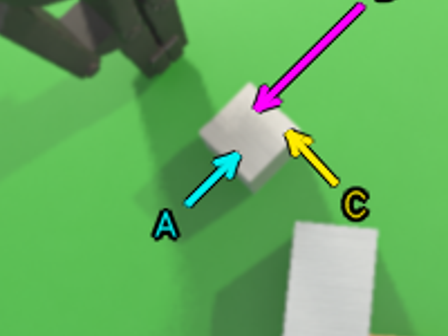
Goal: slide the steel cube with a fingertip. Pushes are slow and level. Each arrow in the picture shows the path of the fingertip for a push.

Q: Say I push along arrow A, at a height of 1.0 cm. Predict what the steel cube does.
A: It slides along with almost no turn.
